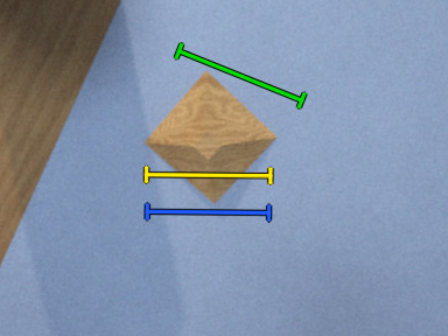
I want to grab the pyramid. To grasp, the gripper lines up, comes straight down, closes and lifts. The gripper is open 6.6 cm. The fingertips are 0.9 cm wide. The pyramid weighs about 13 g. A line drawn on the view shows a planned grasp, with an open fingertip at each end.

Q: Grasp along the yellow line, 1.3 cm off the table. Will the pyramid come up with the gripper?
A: No.
